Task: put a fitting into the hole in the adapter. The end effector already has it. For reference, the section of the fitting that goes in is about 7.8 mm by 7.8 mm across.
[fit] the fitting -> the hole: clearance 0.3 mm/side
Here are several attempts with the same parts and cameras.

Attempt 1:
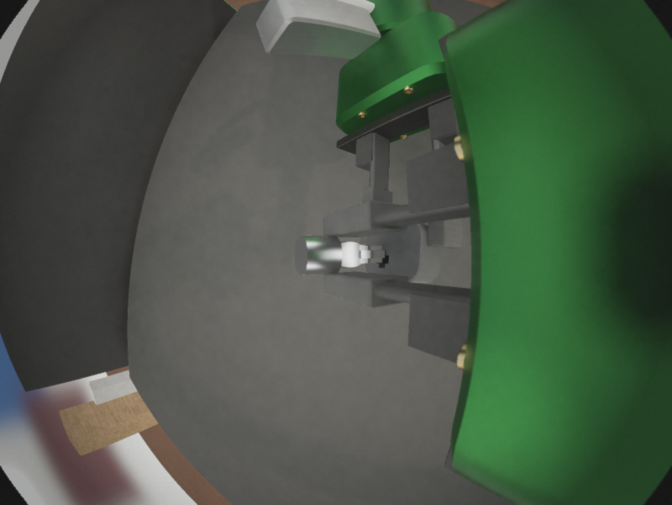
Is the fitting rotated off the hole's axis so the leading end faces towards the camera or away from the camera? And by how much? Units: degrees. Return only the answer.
6.3° towards
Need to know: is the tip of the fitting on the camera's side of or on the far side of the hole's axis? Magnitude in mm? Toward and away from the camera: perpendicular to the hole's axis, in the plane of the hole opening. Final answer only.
0.1 mm to the camera's side
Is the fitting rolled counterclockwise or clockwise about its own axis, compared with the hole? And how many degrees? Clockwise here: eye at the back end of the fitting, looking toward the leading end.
1.3° counterclockwise
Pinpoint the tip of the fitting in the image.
x=379, y=254
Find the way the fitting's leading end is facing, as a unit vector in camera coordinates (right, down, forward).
[0.88, -0.01, 0.48]

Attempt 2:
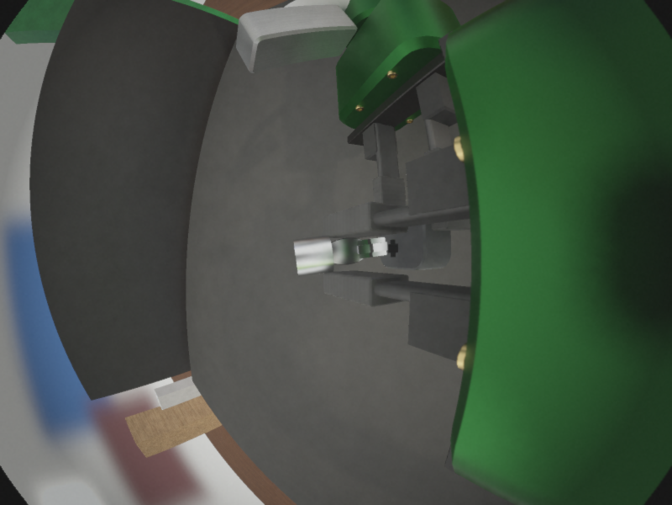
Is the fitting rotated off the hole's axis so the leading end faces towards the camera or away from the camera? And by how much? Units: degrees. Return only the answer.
12.1° towards
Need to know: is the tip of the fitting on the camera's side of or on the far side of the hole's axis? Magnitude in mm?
4.3 mm to the camera's side
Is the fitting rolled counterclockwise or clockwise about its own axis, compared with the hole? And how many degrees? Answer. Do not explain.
1.8° clockwise
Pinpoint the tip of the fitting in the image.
x=384, y=245
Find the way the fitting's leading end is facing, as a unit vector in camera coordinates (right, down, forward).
[0.98, -0.14, 0.16]

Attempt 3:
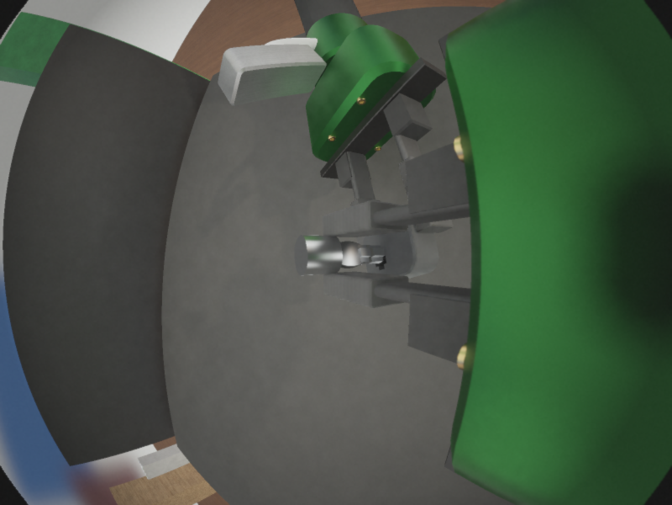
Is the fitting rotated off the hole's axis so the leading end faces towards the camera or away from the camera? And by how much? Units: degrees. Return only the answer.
0.0°
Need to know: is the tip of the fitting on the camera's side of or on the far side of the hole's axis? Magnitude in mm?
1.4 mm to the camera's side
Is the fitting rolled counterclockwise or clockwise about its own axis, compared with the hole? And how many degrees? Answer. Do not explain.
2.7° counterclockwise
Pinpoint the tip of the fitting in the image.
x=379, y=254
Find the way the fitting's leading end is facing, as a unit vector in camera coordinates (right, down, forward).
[0.88, -0.01, 0.48]

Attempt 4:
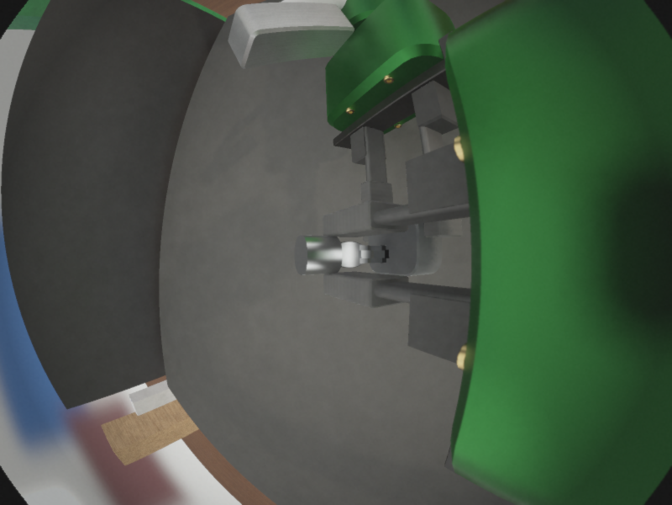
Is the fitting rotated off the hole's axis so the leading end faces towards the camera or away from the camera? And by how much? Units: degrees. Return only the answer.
0.0°
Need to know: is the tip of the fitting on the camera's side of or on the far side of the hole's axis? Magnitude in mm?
0.0 mm
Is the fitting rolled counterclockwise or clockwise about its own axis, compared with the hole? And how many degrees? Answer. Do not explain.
0.0°
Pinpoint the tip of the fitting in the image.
x=379, y=254
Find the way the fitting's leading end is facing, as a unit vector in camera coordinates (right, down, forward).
[0.88, -0.01, 0.48]

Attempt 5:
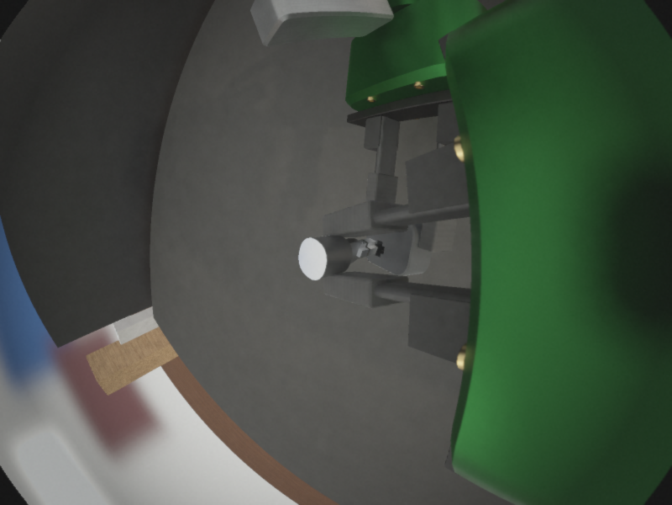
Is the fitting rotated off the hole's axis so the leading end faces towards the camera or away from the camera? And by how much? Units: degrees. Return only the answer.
16.3° away
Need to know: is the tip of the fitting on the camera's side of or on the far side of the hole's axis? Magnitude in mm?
4.6 mm to the camera's side
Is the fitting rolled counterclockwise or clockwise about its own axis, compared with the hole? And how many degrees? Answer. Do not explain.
13.5° clockwise
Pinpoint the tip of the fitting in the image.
x=370, y=246
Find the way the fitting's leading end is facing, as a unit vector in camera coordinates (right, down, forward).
[0.67, -0.13, 0.73]

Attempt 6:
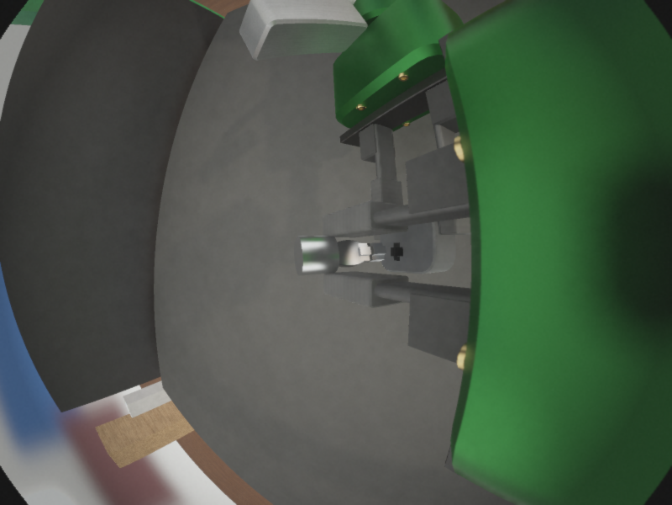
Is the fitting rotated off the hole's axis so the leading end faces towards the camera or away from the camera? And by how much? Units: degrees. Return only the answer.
8.2° towards
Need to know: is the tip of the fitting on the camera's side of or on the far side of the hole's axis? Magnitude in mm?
2.6 mm to the far side
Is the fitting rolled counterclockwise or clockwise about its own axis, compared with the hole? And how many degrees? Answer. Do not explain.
14.6° counterclockwise
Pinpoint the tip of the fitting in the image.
x=381, y=251
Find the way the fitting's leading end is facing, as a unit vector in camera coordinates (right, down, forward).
[0.93, -0.05, 0.38]

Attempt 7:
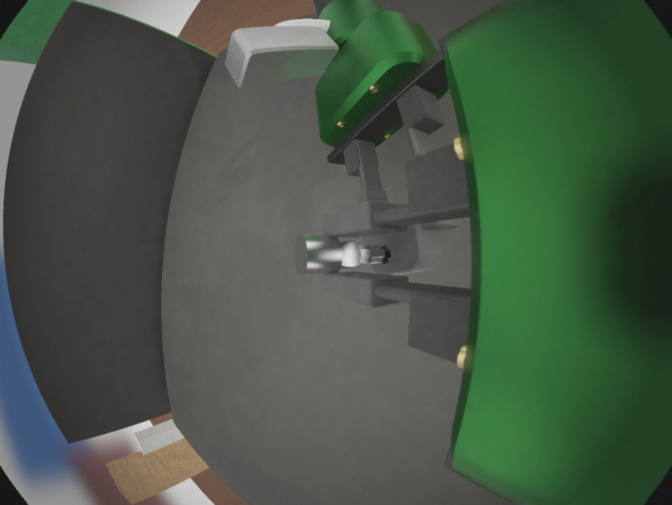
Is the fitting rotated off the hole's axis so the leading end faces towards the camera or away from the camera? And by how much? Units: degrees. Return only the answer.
0.1° away
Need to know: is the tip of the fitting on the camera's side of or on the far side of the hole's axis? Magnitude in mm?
0.1 mm to the far side
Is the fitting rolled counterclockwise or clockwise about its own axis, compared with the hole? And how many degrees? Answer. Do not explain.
0.0°
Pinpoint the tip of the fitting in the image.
x=379, y=254
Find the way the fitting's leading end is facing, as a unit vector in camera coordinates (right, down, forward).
[0.88, -0.01, 0.48]

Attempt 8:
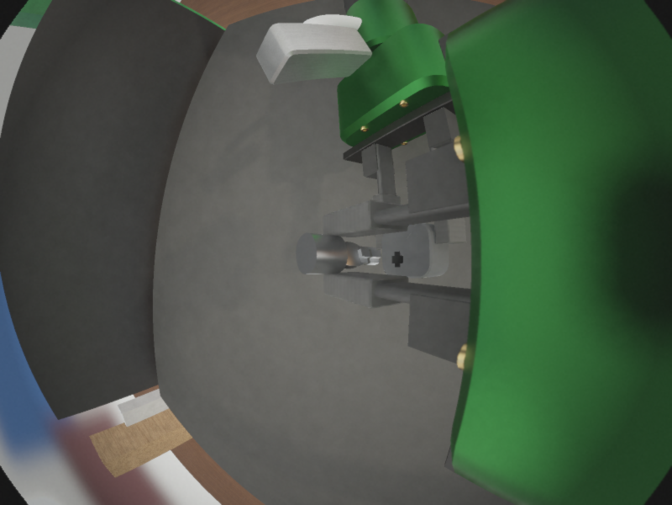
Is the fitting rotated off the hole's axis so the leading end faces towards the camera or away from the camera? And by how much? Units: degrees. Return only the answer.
6.6° away
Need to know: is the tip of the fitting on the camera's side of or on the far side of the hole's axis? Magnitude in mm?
2.6 mm to the camera's side
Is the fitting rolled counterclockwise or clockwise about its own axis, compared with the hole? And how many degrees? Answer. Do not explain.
17.5° counterclockwise
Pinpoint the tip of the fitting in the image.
x=375, y=256
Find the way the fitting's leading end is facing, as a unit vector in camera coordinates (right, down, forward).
[0.78, 0.04, 0.62]
